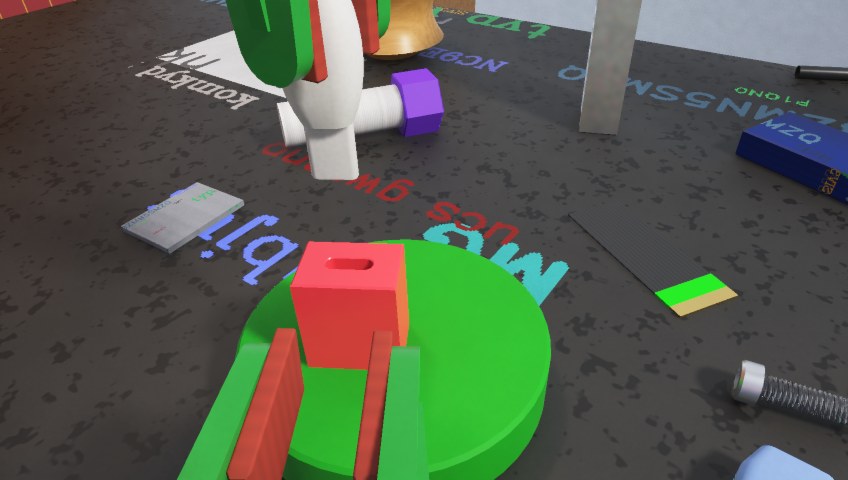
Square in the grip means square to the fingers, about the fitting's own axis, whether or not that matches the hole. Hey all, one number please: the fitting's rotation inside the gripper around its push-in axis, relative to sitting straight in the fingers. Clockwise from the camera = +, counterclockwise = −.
-27°
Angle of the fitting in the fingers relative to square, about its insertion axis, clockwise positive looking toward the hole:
-27°
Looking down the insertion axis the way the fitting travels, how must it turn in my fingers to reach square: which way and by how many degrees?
Clockwise, 27 degrees
